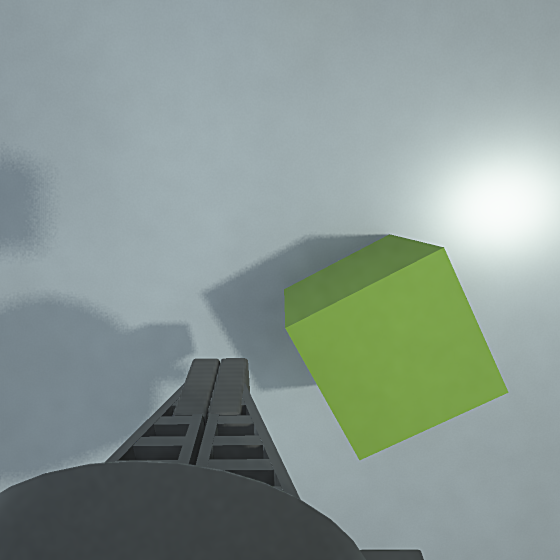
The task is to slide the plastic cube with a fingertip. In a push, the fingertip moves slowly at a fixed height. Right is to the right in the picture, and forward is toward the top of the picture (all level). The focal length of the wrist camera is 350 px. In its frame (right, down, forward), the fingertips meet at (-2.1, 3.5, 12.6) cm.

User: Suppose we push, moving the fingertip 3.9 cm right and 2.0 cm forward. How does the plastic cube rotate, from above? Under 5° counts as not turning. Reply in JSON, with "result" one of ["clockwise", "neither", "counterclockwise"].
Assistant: {"result": "clockwise"}
